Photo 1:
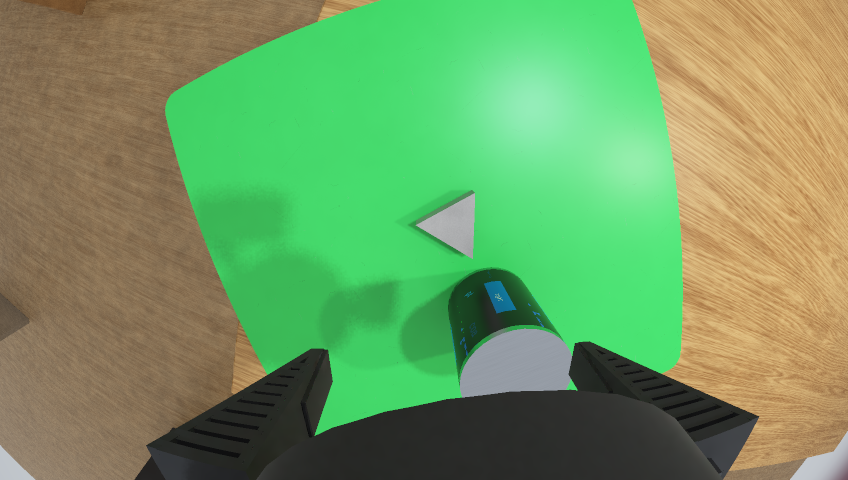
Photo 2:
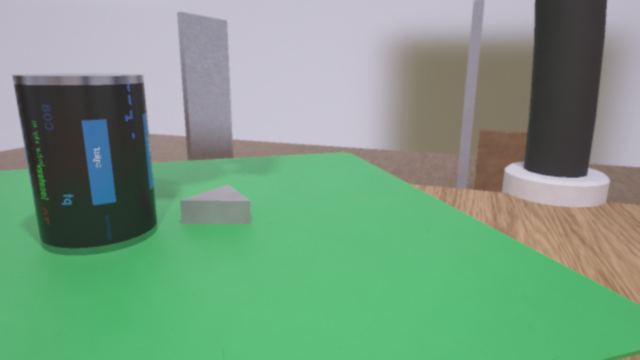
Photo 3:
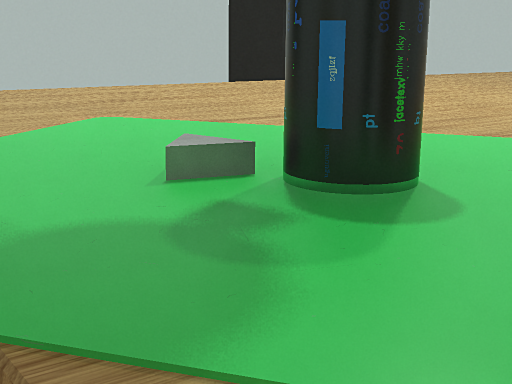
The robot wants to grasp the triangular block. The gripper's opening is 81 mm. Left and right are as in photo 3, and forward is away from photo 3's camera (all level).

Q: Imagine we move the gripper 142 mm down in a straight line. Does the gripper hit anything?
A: No.
